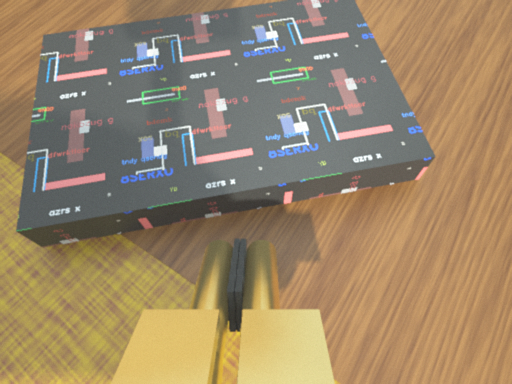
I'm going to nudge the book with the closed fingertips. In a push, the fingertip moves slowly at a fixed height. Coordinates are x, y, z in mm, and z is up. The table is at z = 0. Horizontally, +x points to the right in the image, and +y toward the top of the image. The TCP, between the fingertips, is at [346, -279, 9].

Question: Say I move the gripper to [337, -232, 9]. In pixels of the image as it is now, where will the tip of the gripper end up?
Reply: [225, 163]

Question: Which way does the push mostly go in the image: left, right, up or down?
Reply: up

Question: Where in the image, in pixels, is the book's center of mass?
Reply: [217, 101]

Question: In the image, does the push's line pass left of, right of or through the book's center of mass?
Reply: Through it

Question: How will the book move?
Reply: It slides along with almost no turn.
